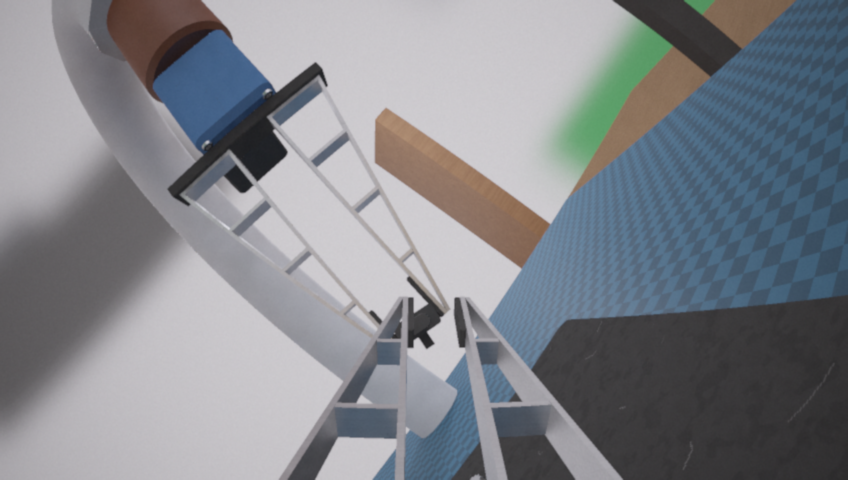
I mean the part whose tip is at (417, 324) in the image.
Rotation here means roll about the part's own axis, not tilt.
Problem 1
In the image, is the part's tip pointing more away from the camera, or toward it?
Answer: toward
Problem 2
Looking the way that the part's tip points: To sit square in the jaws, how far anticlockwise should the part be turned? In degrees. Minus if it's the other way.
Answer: -8.8
